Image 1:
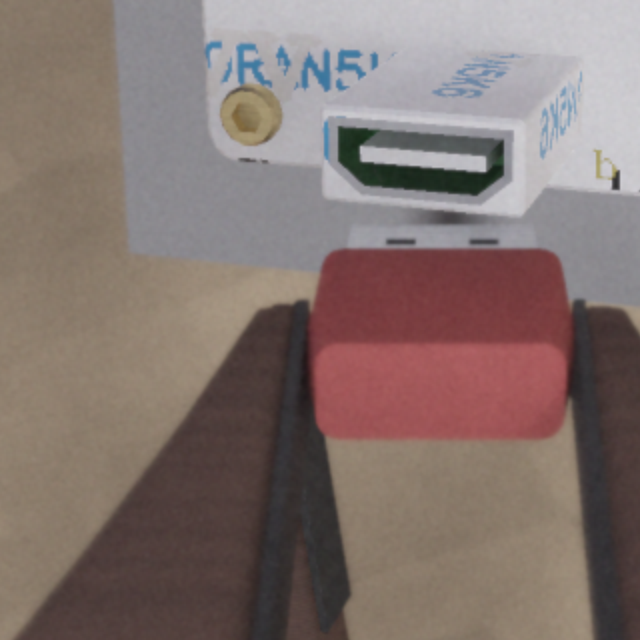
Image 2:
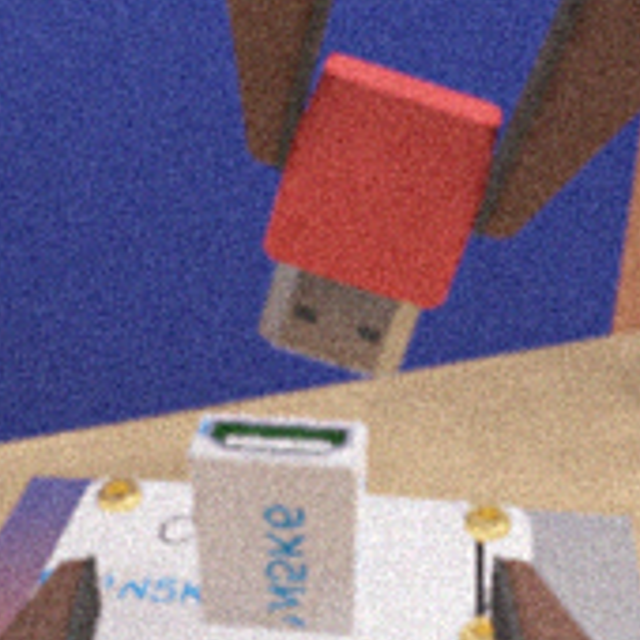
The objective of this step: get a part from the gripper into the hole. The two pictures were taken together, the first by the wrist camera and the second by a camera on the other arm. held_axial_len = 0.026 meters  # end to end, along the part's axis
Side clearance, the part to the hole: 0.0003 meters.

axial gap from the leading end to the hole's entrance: 12.2 mm
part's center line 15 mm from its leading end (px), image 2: [373, 212]
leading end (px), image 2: [327, 352]
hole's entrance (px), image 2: [278, 437]
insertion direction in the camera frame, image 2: [0.02, 0.84, 0.54]

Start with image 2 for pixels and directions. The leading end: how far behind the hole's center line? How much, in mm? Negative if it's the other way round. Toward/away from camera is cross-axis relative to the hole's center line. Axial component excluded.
-4.0

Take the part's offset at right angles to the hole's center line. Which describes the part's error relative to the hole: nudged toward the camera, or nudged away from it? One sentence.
It's nudged toward the camera.
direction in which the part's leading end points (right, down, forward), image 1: [0.00, -0.27, 0.96]
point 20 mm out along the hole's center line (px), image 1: [337, 238]
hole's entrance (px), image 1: [419, 161]
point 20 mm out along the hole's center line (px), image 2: [272, 262]
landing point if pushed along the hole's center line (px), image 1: [484, 203]
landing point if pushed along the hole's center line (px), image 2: [327, 457]

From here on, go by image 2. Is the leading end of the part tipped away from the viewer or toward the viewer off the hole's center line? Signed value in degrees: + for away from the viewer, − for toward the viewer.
2

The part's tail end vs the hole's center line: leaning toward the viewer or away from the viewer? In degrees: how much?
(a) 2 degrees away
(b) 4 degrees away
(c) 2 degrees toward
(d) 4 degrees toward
c
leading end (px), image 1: [442, 251]

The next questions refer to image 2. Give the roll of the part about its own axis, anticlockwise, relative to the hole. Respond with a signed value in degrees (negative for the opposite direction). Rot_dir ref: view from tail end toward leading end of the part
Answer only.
0

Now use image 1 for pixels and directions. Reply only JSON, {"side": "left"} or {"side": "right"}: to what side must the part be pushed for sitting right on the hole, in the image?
{"side": "left"}
